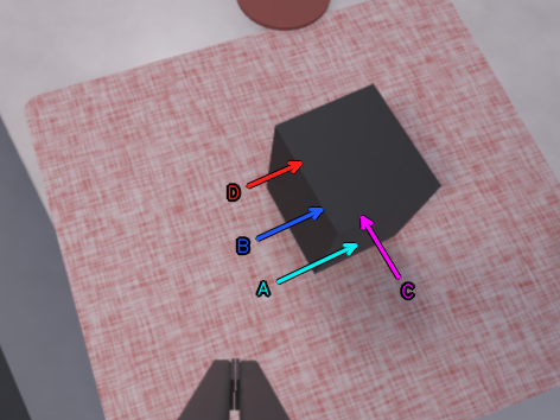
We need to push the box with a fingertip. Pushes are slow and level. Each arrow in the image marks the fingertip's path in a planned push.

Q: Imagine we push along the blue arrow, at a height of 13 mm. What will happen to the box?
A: It slides along with almost no turn.
